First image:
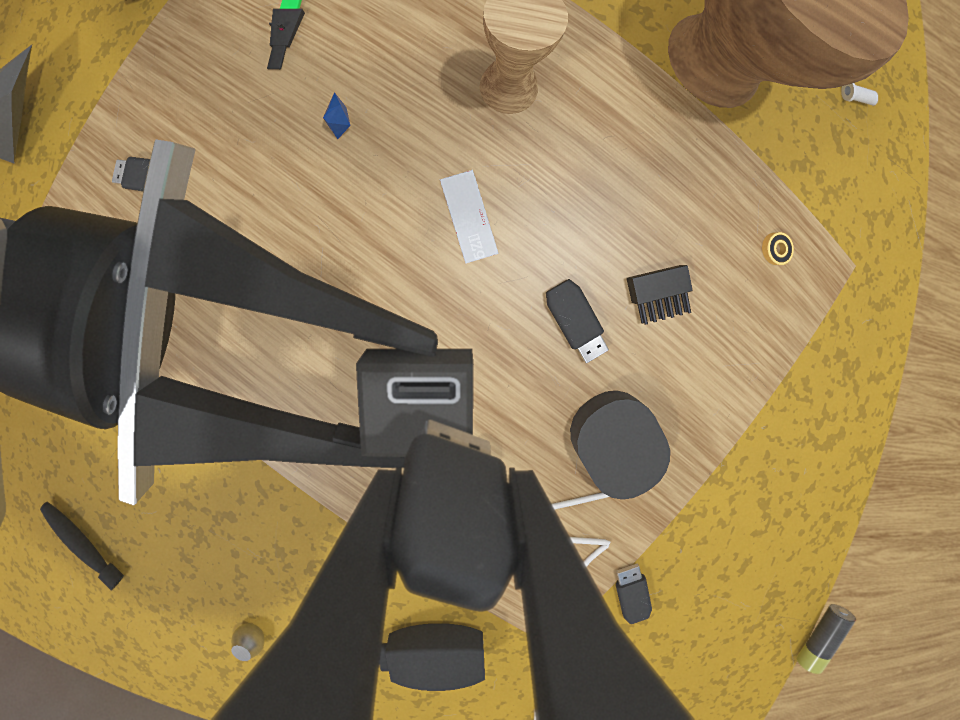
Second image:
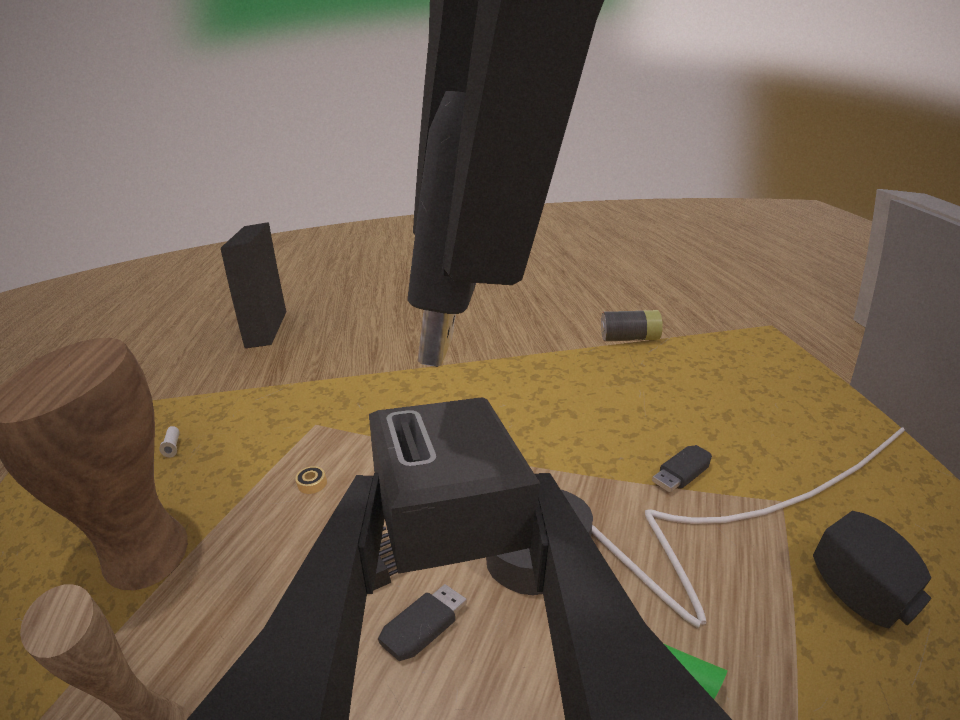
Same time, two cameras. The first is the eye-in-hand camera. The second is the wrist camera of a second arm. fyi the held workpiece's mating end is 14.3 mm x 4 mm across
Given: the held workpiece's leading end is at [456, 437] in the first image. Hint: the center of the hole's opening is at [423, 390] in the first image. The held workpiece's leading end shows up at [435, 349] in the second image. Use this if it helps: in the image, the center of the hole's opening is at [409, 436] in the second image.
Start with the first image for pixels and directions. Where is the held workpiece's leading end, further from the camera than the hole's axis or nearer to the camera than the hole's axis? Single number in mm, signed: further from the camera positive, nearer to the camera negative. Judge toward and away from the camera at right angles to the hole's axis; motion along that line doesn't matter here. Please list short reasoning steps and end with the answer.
The first image: tip at [456, 437], hole at [423, 390]
The second image: tip at [435, 349], hole at [409, 436]
Let g be the gap along the axis, d the offset away from the first image's camera, and s the offset to the right in the first image
s ≈ 7.9 mm
In the first image it looks 8.2 mm out along the axis: 0.32 g + 0.94 d - 0.1 s = 8.2
In the second image it looks 14.6 mm out along the axis: 0.83 g + 0.03 d + 0.56 s = 14.6
Solving: g = 12.1 mm, d = 5.5 mm
Answer: 5.5

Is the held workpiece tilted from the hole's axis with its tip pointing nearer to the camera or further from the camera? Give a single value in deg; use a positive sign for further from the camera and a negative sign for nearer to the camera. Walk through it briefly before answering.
Tip at [456, 437]
30 mm back along its center line: [454, 533]
If it were straight, that would be at [455, 513]
The difference has a component of 20.8 px further from the camera
At about 5.3 px/mm, that's 20.8 / 5.3 = 3.9 mm
Its back end leans asin(3.9 / 30) = 7° that way, so its tip points nearer to the camera
Answer: -7

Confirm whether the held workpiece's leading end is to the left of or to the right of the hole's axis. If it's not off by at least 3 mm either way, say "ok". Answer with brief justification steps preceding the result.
Tip at [456, 437], hole at [423, 390]
Gap along the axis ≈ 12.0 mm
Pushed straight in, it lands at [456, 416]
Its miss has a component of 35.2 px to the right
Scale that way ≈ 4.43 px/mm
Offset = 35.2 / 4.43 = 7.9 mm
Answer: Right

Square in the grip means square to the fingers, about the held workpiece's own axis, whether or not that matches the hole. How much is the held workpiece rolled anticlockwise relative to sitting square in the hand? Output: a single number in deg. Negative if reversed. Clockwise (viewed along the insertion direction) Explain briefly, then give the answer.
Across its tip, its midline runs from [423, 426] to [487, 448]
Square in the fingers, that would run from [421, 437] to [490, 437]
So it's rolled about 22° clockwise
Answer: -22

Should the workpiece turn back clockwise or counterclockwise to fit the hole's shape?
counterclockwise
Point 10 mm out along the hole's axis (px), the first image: [420, 405]
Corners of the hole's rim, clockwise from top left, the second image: [390, 415], [414, 412], [432, 459], [405, 463]
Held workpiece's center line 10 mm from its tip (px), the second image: [443, 293]
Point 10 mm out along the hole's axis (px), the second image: [407, 383]
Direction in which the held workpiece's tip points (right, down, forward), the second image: [-0.15, 0.90, 0.40]
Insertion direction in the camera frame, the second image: [-0.02, 0.90, 0.44]
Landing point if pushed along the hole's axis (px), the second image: [436, 409]

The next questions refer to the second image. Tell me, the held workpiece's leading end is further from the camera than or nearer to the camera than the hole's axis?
Further
